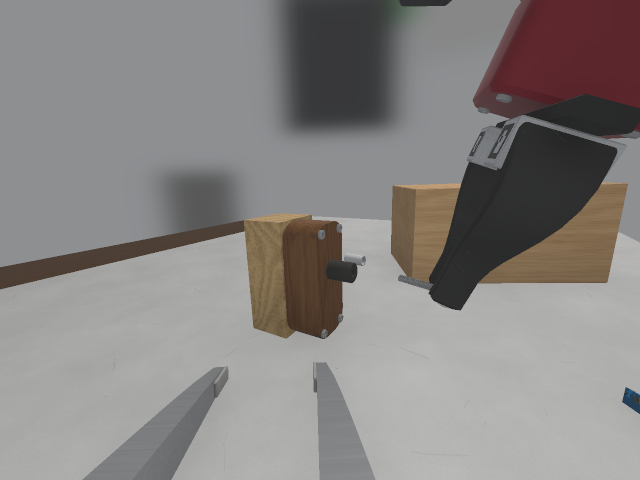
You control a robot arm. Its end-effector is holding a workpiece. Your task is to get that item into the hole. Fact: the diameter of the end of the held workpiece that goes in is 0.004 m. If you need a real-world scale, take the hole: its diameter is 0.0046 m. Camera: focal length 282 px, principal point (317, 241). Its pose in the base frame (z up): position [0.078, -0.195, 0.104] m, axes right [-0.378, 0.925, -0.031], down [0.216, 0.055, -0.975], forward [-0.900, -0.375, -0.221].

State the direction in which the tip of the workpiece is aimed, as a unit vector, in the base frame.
[-0.40, -0.92, 0.04]
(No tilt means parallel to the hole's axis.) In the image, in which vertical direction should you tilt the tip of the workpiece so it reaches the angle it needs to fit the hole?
Down
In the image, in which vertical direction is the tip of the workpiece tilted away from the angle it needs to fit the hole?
Up
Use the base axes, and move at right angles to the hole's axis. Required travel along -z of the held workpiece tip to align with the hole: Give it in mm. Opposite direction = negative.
0.3
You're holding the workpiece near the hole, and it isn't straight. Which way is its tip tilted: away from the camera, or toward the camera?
away
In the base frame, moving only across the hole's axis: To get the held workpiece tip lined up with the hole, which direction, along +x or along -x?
+x
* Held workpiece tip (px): (399, 277)
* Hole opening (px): (353, 273)
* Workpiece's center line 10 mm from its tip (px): (415, 282)
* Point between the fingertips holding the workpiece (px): (441, 295)
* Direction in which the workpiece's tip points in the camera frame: [-0.70, -0.18, 0.69]
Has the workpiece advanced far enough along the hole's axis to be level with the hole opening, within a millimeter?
No
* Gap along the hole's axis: 27.0 mm
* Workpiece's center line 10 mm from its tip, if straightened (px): (417, 280)
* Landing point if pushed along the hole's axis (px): (355, 271)
